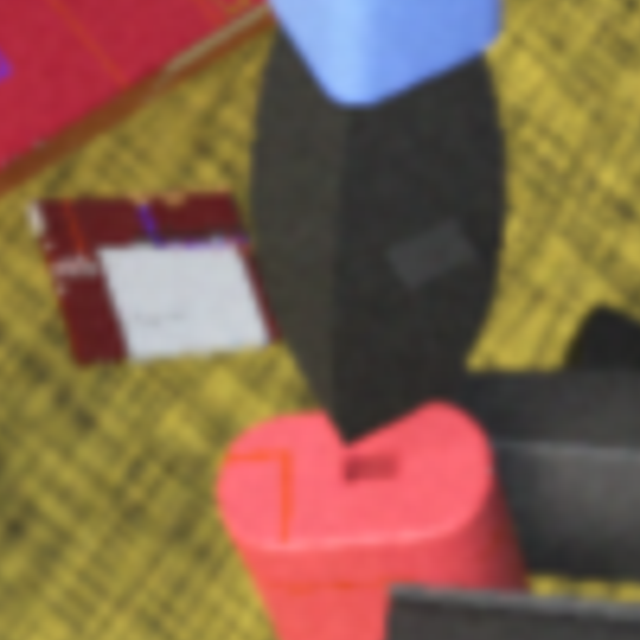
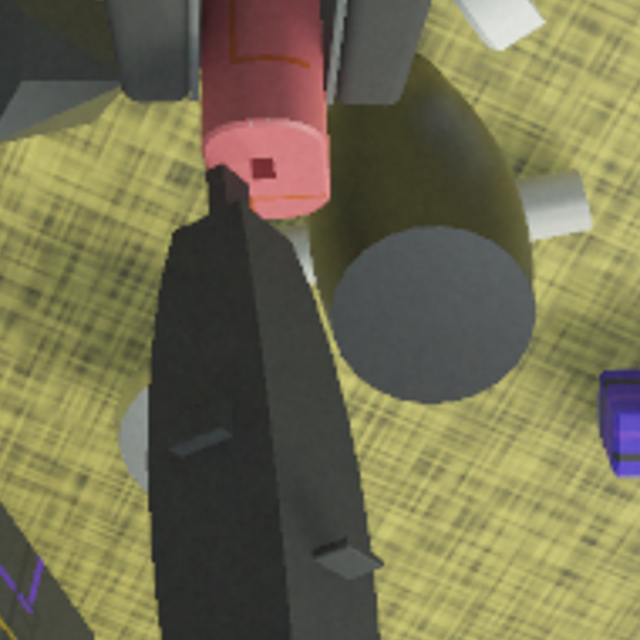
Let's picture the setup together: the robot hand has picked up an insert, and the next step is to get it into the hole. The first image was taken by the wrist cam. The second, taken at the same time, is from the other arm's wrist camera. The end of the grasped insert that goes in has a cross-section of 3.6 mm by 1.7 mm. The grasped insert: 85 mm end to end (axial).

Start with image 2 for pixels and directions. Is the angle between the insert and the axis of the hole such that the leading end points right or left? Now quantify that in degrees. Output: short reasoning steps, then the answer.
Leading end at [227, 176]
30 mm back along its center line: [263, 552]
If it were straight, that would be at [230, 583]
The difference has a component of 34.0 px right
At about 15.35 px/mm, that's 34.0 / 15.35 = 2.2 mm
Its back end leans asin(2.2 / 30) = 4° that way, so its leading end points left
=> Left, 4°

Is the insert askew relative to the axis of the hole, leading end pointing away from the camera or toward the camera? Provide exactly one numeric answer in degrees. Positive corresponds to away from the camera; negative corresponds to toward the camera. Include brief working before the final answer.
If it were straight, the insert would be seen about 64° from end-on
It's seen about 52° from end-on
Its back end leans 64 - 52 = 12° toward the camera, so its leading end points away from the camera
=> 12

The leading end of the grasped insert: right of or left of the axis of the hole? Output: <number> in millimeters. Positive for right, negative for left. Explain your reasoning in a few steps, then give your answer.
Leading end at [227, 176], hole at [262, 168]
Gap along the axis ≈ 0.5 mm
Pushed straight in, it lands at [227, 171]
Its miss has a component of 35.3 px left
Scale that way ≈ 12.74 px/mm
Offset = 35.3 / 12.74 = 2.8 mm
=> -2.8
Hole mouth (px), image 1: [371, 466]
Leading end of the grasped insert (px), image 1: [368, 423]
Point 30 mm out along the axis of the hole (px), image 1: [271, 199]
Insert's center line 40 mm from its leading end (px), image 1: [381, 93]
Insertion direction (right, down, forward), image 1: [0.22, 0.68, 0.70]
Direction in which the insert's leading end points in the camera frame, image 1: [0.02, 0.62, 0.78]
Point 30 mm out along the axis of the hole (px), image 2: [271, 573]
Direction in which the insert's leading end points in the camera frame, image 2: [-0.07, -0.72, 0.69]
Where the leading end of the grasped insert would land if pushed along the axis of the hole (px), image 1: [369, 428]
